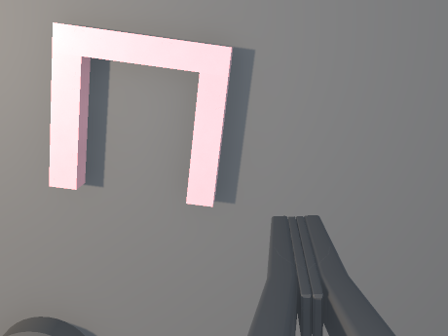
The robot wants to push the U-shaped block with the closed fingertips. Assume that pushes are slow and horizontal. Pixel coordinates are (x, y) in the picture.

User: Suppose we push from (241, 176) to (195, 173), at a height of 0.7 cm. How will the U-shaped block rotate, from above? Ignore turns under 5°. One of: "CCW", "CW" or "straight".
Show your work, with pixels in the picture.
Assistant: In the picture, it goes mostly left.
The center of mass is at (141, 100).
The push's line passes below the center of mass.
Pushing left, below the center of mass, turns it clockwise.
Answer: CW
